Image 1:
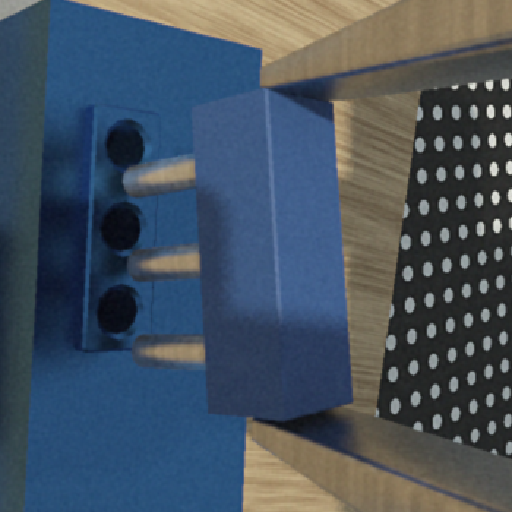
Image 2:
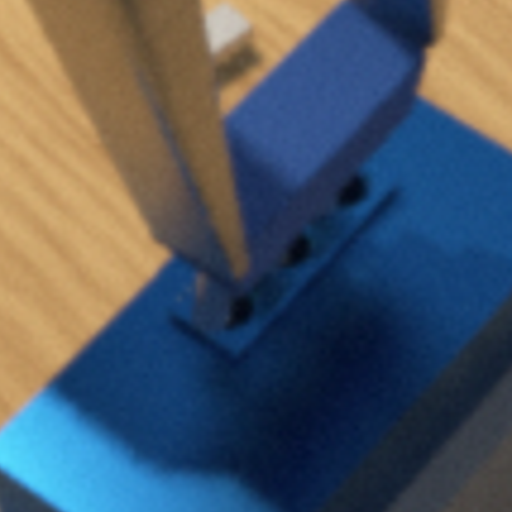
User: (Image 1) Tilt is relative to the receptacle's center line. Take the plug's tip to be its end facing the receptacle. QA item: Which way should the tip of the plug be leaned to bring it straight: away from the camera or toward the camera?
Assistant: The tip should be leaned 8° away from the camera.
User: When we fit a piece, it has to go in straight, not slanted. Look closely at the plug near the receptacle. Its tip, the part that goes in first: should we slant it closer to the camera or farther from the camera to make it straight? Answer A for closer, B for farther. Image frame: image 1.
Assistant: B
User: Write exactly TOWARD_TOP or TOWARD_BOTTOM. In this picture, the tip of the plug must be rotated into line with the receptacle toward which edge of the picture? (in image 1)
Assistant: TOWARD_TOP
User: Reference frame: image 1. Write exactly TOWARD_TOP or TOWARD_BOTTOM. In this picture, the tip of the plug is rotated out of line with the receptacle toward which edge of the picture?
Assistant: TOWARD_BOTTOM
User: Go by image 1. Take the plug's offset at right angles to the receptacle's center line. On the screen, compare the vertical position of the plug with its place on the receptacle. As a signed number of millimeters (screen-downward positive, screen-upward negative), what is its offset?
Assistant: +5.2 mm
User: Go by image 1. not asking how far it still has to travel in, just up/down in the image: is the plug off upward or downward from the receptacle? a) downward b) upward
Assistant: a
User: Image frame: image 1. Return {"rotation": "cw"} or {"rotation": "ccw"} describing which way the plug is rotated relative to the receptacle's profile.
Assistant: {"rotation": "ccw"}
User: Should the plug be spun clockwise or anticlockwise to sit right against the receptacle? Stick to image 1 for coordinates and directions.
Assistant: clockwise
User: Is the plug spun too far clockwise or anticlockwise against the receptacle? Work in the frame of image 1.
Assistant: anticlockwise
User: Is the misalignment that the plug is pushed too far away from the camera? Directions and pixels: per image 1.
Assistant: Yes
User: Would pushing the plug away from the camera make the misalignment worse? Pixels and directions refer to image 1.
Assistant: Yes
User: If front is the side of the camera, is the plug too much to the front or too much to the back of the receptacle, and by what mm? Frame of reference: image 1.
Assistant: Too much to the back, 0.9 mm.
